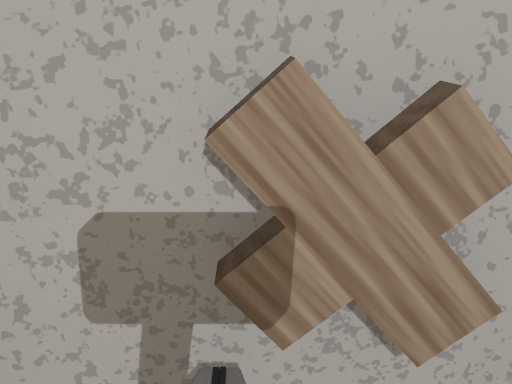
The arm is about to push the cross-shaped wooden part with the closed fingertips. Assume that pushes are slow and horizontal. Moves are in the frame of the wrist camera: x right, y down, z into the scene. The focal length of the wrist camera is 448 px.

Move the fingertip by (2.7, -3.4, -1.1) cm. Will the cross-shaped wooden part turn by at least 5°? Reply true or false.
false

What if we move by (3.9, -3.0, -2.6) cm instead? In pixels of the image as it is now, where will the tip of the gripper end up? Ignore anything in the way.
(367, 294)

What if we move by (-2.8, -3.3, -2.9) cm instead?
(97, 285)
